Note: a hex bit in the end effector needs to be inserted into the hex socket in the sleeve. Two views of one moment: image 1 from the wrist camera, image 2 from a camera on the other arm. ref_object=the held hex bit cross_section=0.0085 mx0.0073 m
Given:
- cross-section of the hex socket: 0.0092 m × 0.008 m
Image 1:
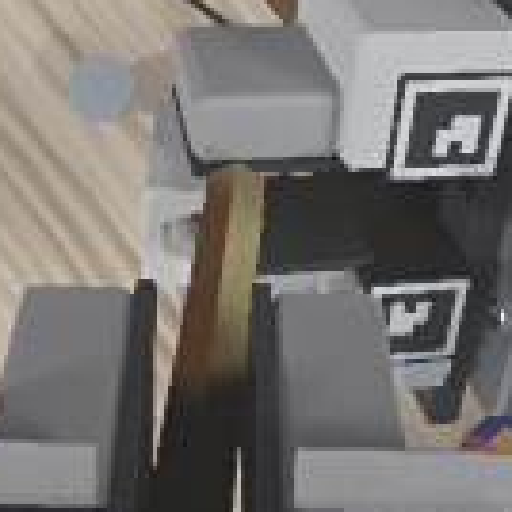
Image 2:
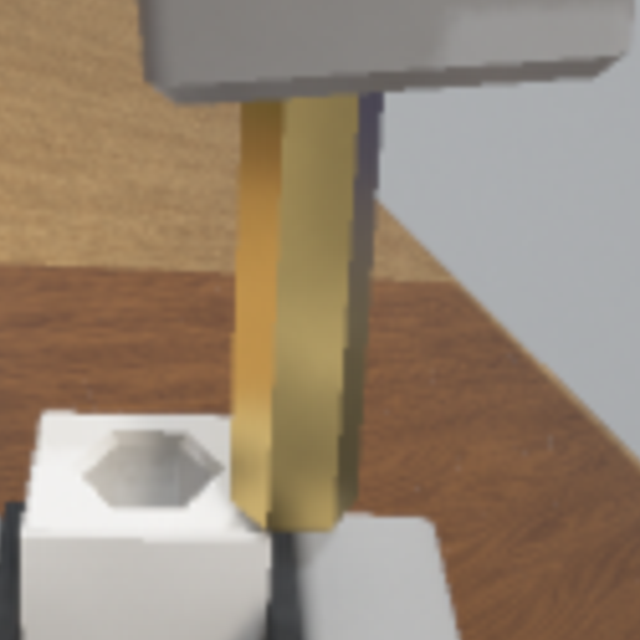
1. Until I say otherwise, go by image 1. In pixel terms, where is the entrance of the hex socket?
(196, 241)

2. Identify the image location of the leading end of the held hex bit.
(236, 187)

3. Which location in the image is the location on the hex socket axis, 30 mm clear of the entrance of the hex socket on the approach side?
(187, 415)

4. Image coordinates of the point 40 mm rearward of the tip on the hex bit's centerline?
(201, 434)

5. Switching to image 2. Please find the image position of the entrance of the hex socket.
(148, 468)

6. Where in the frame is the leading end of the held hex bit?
(293, 506)

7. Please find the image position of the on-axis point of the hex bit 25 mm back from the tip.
(310, 137)

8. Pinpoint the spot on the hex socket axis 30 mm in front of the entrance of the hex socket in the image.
(159, 45)

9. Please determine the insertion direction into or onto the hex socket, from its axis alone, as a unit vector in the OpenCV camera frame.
[-0.04, 0.92, 0.39]

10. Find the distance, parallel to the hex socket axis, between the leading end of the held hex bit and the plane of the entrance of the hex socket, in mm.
0.4 mm

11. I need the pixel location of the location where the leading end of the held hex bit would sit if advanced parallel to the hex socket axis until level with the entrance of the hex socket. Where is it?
(292, 512)

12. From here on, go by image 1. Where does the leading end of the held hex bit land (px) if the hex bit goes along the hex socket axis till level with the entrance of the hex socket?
(236, 185)

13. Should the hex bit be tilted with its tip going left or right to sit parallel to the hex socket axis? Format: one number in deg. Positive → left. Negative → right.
5

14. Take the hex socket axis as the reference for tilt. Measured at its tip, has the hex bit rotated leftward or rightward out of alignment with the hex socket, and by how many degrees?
Rightward, 5°

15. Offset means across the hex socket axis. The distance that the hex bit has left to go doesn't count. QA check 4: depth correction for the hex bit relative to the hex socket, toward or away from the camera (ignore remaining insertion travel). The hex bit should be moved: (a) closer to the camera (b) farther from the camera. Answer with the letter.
b

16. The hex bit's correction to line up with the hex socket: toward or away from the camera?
Away

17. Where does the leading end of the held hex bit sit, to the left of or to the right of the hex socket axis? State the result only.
Right

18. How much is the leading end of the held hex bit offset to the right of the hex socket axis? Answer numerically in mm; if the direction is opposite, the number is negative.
5.2

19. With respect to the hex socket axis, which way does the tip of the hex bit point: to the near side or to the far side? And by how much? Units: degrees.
Near side, 1 deg
